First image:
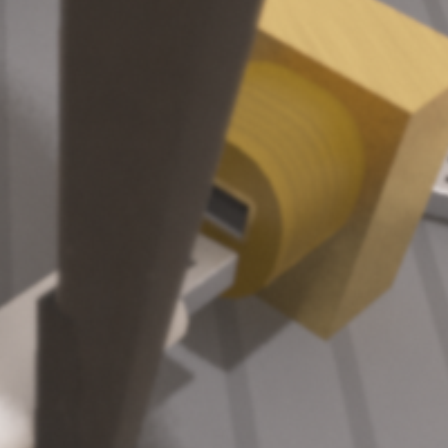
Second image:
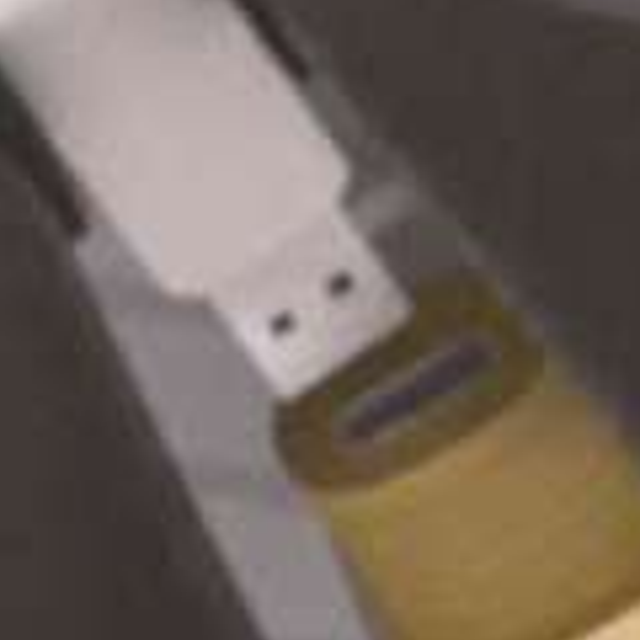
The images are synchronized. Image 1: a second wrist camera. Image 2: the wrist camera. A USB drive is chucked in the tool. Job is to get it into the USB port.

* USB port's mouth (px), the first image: (207, 197)
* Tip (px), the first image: (197, 248)
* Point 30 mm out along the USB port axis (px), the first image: (43, 310)
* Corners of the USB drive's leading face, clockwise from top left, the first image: (161, 212), (238, 253), (233, 284), (158, 243)
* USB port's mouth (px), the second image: (412, 391)
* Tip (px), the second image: (342, 345)
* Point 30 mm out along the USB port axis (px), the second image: (196, 96)
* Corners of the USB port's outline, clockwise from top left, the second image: (334, 416), (474, 332), (492, 365), (349, 451)
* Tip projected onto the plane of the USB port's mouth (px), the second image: (370, 383)
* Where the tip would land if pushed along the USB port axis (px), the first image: (217, 234)

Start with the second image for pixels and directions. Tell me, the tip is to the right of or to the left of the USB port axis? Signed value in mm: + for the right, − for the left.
-2.2

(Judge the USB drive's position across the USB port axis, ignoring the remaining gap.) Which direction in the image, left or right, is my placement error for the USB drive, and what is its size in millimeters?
Left, 2.2 mm

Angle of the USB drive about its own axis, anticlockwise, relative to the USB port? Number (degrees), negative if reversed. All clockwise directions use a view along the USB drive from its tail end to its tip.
5.3

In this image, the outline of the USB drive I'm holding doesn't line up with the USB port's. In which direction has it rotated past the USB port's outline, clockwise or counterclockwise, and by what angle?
Counterclockwise, 5.3°.

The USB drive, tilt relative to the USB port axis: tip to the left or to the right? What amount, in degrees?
0.0°

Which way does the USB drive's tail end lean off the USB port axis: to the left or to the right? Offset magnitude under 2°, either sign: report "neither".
neither

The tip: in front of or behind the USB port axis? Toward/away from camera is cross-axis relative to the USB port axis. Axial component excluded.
Behind

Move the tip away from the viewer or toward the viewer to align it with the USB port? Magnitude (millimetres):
4.1 mm toward

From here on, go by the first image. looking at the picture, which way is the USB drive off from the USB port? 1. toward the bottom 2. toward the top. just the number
1

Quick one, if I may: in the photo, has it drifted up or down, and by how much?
Down, 4.3 mm
